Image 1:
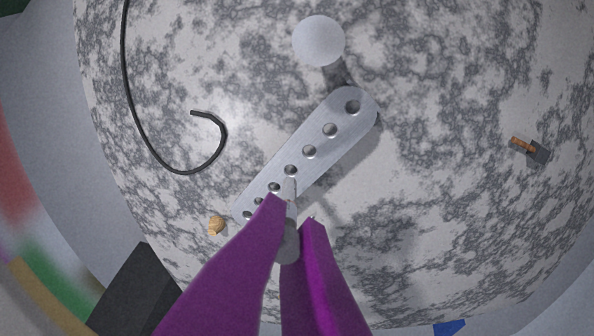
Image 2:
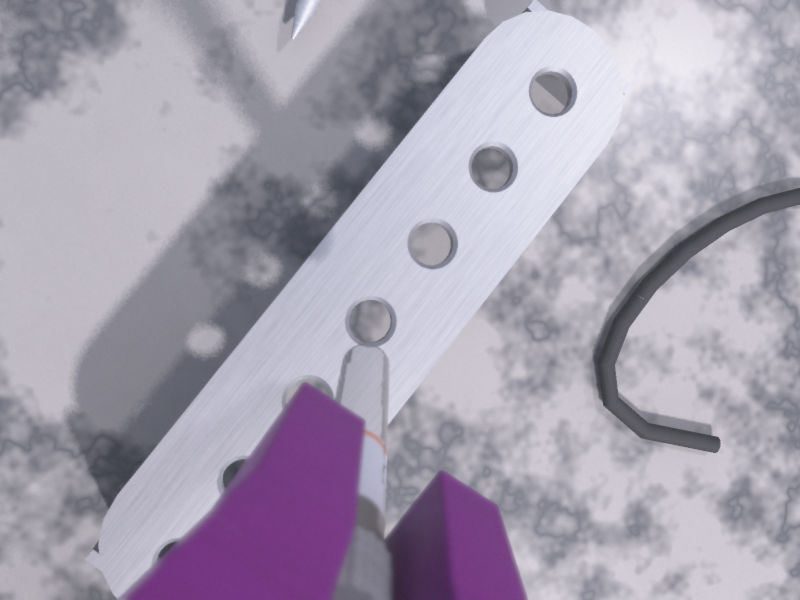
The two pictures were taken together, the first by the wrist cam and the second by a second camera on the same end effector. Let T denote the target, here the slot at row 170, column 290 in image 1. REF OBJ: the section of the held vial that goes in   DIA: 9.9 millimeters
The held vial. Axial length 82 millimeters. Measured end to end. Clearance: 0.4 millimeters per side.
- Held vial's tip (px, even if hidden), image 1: [289, 182]
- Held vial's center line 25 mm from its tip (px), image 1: [288, 196]
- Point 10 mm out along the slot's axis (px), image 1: [288, 177]
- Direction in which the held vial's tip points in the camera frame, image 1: [0.00, -0.28, 0.96]
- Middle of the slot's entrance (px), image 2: [371, 321]
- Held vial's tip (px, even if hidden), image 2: [365, 364]
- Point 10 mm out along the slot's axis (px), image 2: [375, 323]
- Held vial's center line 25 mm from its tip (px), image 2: [360, 414]
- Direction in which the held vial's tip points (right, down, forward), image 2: [0.00, -0.28, 0.96]
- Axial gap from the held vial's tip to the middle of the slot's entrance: 28.1 mm
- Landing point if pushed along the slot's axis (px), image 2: [354, 352]
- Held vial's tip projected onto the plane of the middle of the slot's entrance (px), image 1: [295, 163]

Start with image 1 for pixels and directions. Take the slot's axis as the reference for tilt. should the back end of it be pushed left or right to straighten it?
left

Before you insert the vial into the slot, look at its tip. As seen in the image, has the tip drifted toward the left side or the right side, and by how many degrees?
The left side, 4 degrees

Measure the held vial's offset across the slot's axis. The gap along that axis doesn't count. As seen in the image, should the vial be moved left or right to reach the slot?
Left

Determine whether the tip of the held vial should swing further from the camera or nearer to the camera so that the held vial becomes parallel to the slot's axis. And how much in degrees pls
16° nearer

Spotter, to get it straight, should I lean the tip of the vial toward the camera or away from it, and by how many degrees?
Toward the camera, 16°

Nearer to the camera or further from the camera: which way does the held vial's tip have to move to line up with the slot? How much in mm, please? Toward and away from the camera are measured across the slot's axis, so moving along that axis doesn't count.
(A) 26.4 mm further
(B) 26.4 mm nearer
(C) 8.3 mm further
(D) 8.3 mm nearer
C

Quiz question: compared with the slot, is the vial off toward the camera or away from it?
Toward it
